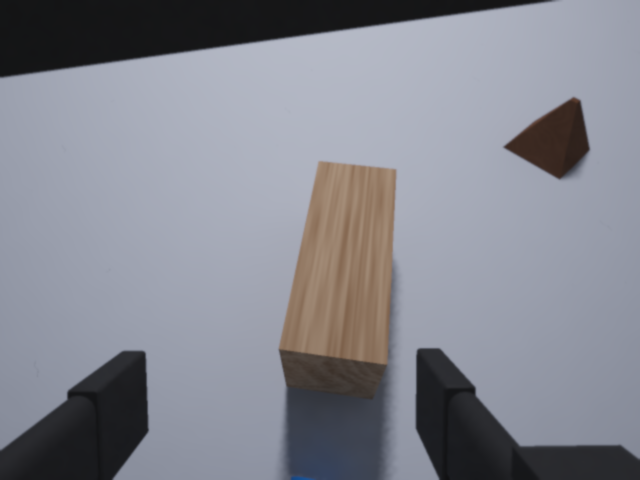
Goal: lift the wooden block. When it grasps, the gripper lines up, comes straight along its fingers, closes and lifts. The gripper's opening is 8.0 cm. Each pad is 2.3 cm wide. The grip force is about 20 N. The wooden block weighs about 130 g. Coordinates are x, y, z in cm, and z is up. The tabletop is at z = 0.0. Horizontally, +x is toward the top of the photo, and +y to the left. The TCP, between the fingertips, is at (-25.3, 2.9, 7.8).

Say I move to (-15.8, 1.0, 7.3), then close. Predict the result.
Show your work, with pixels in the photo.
Open fingertips: (248, 176) and (427, 175)
Their height above the table: 7.3 cm
Way in: clear.
Between the pads: nothing. They close 2.1 cm short of it.
Answer: The fingers miss it, and close on air.

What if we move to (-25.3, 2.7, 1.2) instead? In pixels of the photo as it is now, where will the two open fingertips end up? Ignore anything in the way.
(205, 435) and (391, 433)

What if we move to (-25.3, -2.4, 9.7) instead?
(328, 371) and (632, 368)

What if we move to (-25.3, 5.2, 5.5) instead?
(105, 410) and (337, 408)

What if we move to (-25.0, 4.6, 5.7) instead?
(120, 400) and (354, 398)

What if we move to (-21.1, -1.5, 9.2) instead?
(299, 250) and (539, 248)

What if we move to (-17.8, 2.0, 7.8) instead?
(216, 202) and (412, 201)

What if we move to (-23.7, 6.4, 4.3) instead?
(98, 375) and (304, 373)

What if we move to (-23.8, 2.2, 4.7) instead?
(202, 376) and (411, 374)
